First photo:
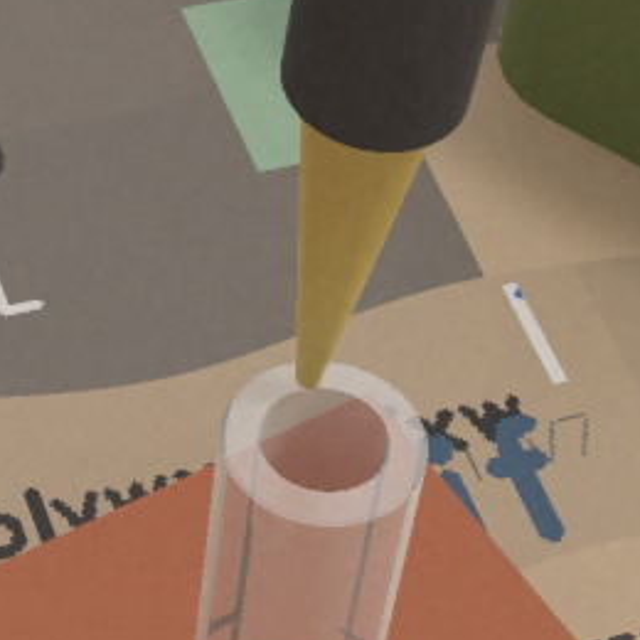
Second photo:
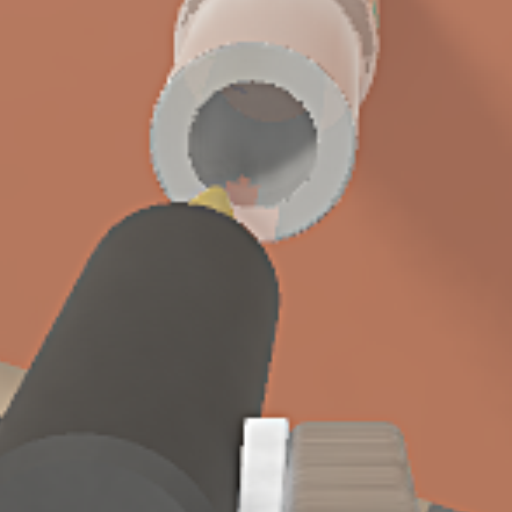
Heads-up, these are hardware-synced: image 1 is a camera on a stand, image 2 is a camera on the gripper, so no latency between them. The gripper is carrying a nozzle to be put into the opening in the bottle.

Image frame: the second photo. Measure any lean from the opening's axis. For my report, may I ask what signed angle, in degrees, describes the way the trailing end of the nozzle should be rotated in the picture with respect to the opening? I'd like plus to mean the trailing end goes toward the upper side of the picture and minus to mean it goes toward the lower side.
-2.7°

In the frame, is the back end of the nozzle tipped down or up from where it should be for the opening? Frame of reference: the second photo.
up

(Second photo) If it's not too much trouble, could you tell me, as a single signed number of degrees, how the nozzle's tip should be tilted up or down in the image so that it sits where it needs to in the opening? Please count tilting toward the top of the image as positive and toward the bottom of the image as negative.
+2.7°

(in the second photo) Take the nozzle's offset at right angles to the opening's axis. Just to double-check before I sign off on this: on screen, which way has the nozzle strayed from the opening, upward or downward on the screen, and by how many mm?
Downward, 4 mm

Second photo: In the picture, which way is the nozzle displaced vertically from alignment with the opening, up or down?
Down

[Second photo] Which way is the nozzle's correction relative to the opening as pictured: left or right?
Right

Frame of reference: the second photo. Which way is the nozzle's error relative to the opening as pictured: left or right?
Left

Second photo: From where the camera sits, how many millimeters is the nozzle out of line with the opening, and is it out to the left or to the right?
3 mm, to the left
